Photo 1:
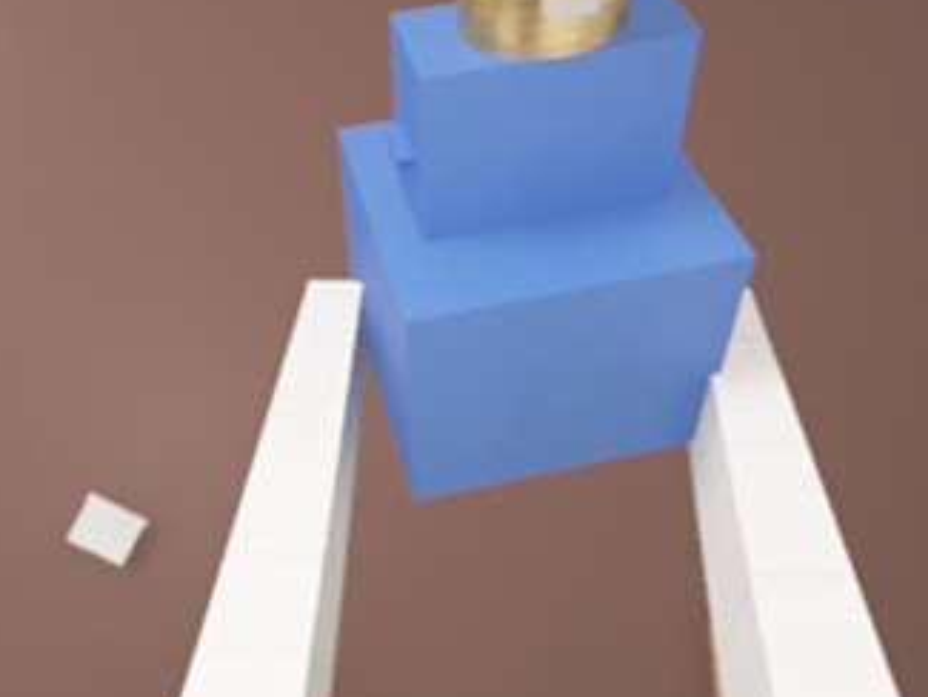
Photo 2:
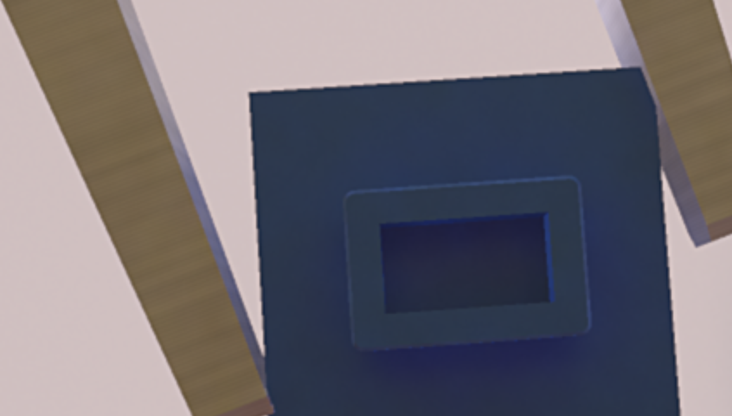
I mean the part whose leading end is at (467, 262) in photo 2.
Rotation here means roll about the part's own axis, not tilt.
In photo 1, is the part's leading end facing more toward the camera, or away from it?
away
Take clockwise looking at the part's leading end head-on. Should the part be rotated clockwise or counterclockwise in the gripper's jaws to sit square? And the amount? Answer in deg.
counterclockwise, 17°
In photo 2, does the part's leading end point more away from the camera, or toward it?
toward
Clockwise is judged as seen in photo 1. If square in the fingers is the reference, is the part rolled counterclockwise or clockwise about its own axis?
counterclockwise
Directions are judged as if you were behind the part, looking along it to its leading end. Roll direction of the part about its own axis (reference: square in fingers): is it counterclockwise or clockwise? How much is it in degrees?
counterclockwise, 17°
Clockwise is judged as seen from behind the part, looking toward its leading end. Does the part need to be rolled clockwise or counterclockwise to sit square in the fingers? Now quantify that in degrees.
clockwise, 17°
